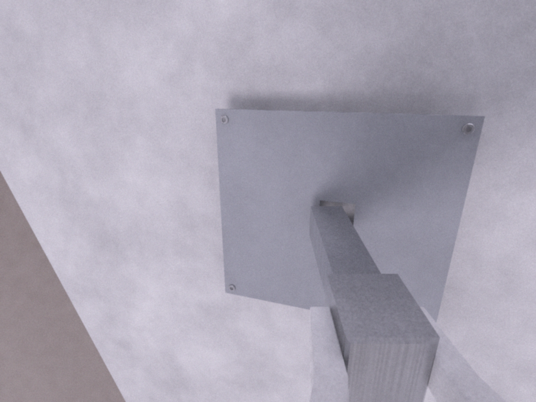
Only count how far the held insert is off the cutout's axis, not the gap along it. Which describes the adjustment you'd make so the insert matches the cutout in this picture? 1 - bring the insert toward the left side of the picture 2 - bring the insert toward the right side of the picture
2

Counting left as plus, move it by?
-5.2 mm

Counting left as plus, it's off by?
5.2 mm

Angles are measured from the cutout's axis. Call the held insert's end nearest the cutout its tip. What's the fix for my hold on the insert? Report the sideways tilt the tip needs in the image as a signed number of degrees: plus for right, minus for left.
17°
